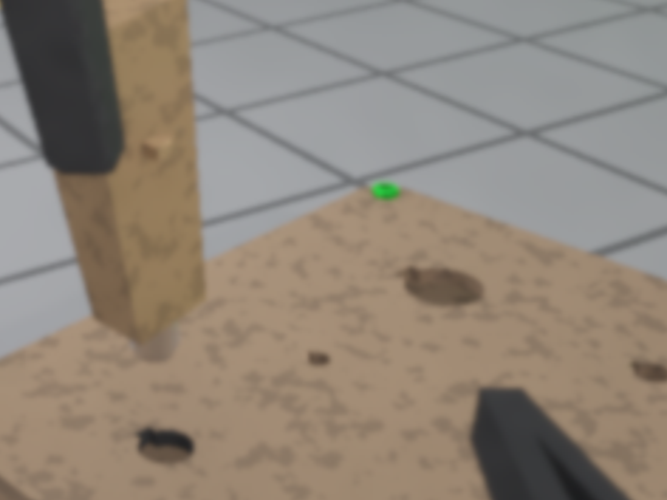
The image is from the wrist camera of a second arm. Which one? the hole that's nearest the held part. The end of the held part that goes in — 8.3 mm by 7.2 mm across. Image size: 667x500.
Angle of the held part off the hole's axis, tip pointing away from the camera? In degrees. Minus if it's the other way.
6.2
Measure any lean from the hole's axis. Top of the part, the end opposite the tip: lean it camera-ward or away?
Away
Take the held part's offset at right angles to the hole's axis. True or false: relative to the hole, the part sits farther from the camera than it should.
True
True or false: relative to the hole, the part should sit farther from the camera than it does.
False
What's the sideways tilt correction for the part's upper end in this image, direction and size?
Right, 6.5°
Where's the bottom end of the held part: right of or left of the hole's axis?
Left
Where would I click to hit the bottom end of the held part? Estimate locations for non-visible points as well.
[156, 351]
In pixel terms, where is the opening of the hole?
[166, 446]
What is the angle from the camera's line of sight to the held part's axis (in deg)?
52.2
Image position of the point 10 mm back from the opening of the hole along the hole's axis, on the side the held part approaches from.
[165, 387]
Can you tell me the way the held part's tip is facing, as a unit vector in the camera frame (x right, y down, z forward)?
[0.17, 0.88, 0.44]
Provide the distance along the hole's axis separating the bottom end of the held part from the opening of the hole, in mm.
15
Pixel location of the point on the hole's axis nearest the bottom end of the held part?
[164, 355]
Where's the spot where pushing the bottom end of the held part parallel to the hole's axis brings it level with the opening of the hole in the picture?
[159, 441]
